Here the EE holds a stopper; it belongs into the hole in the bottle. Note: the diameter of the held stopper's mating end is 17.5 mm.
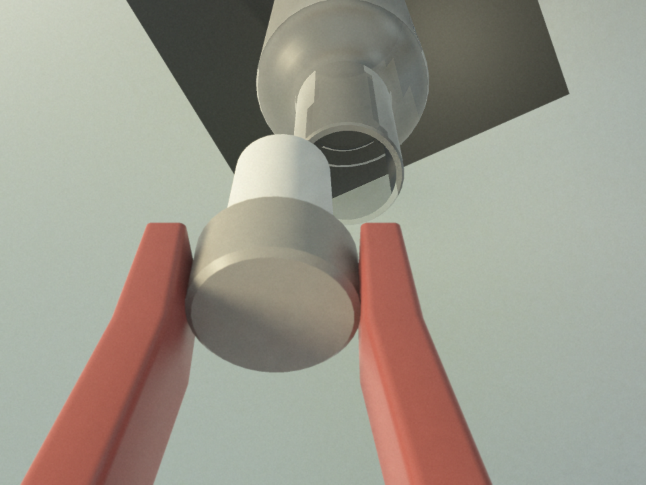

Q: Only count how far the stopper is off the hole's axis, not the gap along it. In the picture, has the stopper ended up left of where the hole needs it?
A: Yes
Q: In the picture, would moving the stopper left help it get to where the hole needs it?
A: No
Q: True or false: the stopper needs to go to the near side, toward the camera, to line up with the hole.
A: False
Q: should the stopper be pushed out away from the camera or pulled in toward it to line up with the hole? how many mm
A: pushed out away from the camera, 2.5 mm
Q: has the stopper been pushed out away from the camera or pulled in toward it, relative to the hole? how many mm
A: pulled in toward the camera, 2.5 mm
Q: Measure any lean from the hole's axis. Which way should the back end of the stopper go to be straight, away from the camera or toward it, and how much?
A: Toward the camera, 9 degrees.
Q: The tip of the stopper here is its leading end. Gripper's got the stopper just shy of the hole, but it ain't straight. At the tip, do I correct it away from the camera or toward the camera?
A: Away
